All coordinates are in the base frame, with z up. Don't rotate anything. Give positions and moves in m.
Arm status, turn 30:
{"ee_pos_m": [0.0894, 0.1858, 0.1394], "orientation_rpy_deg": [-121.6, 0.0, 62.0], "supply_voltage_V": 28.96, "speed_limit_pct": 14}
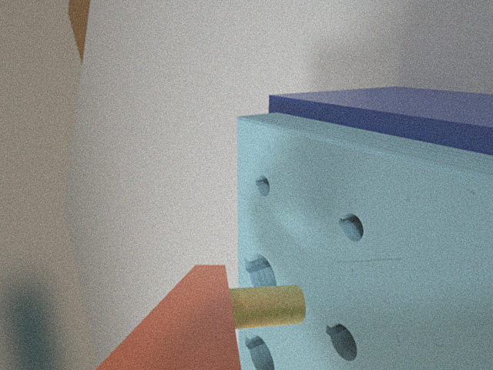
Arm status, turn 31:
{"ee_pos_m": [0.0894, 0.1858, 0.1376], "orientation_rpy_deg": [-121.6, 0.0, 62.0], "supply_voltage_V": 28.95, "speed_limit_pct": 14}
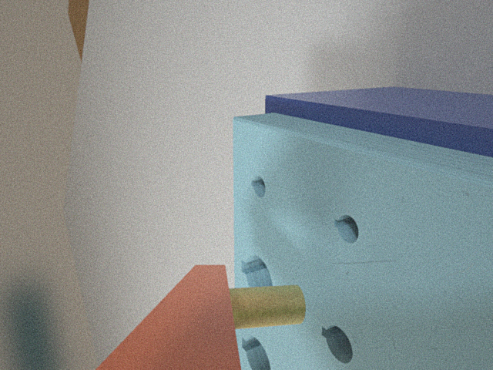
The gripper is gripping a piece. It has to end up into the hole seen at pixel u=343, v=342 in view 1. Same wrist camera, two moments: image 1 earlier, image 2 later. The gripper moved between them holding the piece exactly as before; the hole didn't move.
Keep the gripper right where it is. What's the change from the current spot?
[0.0000, 0.0000, 0.0000]

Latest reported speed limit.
14%

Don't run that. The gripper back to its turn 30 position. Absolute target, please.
[0.0894, 0.1858, 0.1394]
